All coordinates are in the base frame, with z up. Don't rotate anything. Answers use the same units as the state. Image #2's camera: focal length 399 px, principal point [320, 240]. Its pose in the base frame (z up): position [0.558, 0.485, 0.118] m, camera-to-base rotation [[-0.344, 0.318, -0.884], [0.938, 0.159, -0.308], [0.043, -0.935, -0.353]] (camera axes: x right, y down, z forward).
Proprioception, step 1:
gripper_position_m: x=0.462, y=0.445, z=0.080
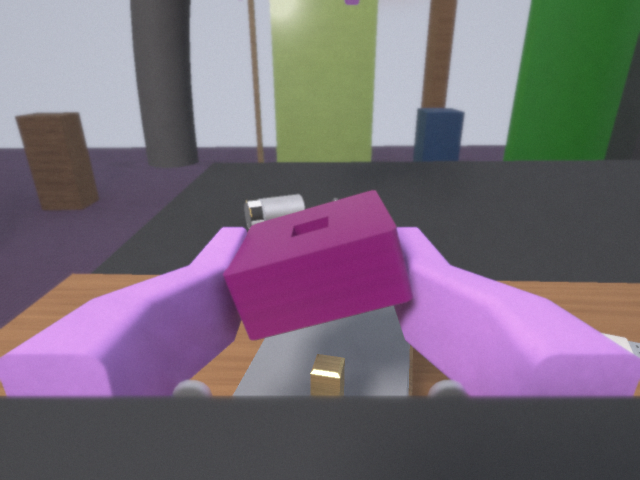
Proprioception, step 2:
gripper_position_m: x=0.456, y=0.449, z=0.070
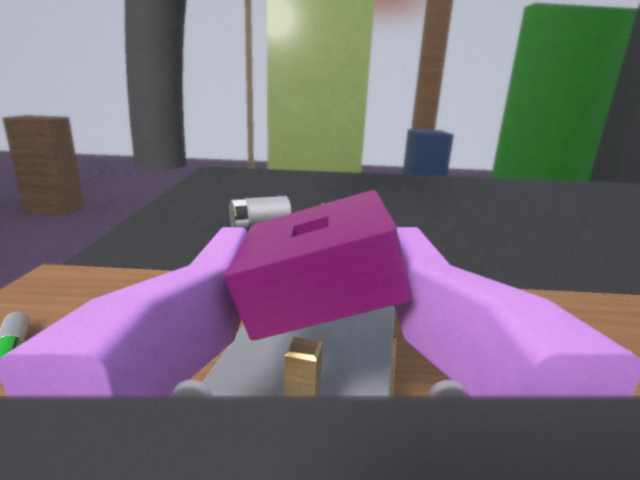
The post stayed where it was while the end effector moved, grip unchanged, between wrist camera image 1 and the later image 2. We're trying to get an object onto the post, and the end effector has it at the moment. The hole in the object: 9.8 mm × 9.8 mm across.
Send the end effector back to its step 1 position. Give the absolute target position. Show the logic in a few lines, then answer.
Now at x=0.456, y=0.449, z=0.070
Move by x=0.006, y=-0.004, z=0.010
x: 0.456 + 0.006 = 0.462
y: 0.449 - 0.004 = 0.445
z: 0.070 + 0.010 = 0.080
So: x=0.462, y=0.445, z=0.080
